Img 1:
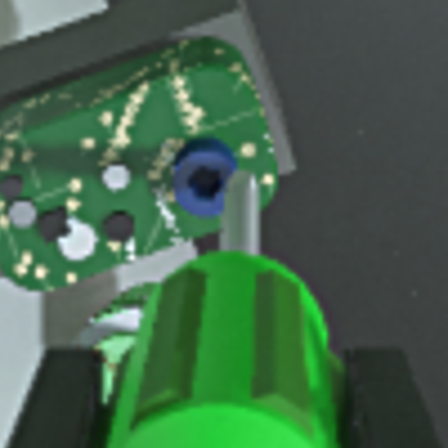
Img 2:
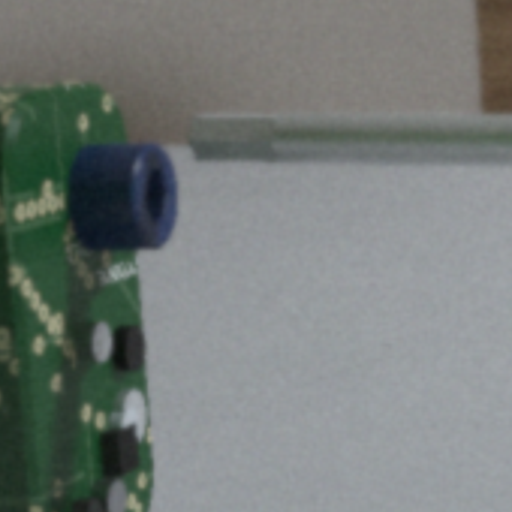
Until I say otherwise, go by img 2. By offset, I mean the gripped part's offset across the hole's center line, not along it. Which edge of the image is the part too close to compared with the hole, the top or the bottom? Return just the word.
top

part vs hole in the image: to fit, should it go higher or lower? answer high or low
low

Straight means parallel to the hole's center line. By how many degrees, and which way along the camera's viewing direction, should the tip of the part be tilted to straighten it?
6° toward the camera

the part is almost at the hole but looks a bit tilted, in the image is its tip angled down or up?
its tip is angled up.
